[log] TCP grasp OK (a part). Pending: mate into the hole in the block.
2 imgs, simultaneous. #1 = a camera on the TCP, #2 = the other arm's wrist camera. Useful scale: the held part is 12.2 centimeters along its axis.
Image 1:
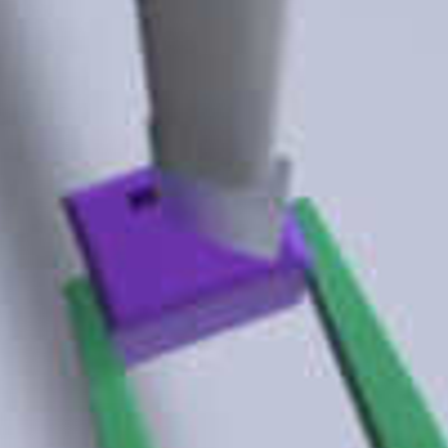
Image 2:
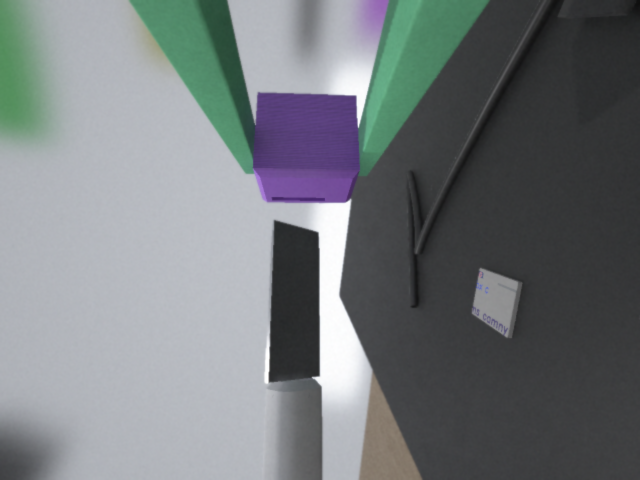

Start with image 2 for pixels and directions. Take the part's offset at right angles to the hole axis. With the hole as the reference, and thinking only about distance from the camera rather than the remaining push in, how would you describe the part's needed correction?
Further from the camera

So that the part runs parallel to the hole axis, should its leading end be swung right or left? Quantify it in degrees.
0°

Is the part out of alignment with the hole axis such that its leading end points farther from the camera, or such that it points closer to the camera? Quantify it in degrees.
0°

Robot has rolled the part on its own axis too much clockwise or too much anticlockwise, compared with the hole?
clockwise

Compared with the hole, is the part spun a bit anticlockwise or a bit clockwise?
clockwise
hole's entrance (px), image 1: (186, 182)
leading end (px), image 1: (219, 242)
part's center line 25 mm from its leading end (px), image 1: (219, 192)
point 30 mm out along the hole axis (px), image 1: (181, 118)
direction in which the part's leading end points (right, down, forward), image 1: [-0.03, 0.25, 0.97]
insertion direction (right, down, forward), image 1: [-0.03, 0.25, 0.97]
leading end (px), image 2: (297, 226)
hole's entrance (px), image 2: (298, 199)
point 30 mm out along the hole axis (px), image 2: (297, 276)
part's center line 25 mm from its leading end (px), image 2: (295, 305)
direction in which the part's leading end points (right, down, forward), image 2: [0.00, -0.96, 0.28]
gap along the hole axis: 16.5 mm
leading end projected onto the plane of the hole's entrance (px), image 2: (298, 179)
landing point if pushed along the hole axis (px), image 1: (219, 269)
